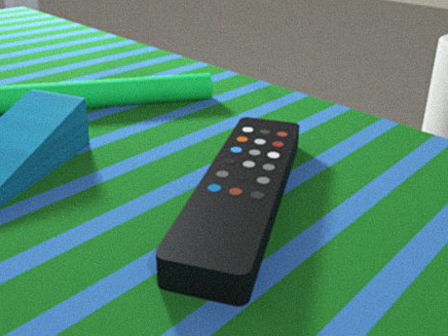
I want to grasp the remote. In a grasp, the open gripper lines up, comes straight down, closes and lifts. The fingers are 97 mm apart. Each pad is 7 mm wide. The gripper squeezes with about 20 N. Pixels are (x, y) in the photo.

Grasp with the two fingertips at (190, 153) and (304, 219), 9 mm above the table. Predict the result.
It slips out of the fingers as they lift.
